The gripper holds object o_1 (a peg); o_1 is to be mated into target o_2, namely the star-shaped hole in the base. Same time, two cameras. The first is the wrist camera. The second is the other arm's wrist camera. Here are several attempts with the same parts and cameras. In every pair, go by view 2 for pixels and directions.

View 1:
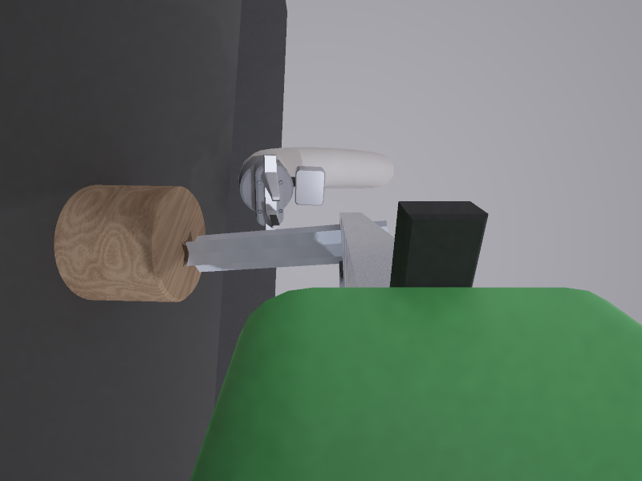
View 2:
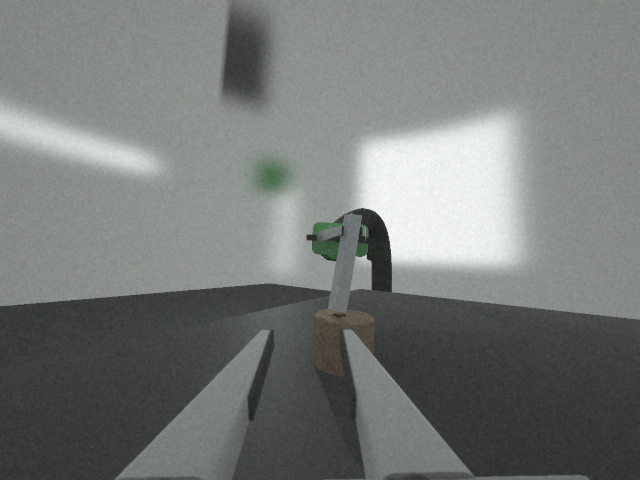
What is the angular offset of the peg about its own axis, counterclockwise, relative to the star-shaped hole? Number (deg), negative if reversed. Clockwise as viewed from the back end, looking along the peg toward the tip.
-15
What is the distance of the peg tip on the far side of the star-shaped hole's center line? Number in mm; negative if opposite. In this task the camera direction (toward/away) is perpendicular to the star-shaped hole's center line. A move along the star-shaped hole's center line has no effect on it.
+2.1
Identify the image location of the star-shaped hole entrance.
[339, 315]

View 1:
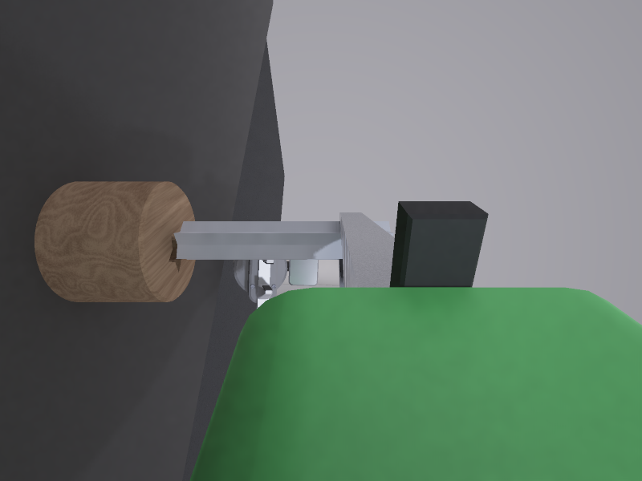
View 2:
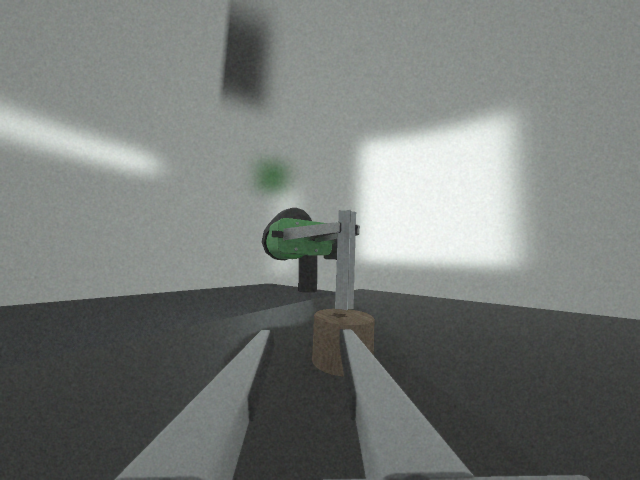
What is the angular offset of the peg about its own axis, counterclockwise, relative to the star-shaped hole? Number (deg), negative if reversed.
+25
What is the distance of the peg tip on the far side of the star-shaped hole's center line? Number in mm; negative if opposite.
+8.4
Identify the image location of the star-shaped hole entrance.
[339, 315]
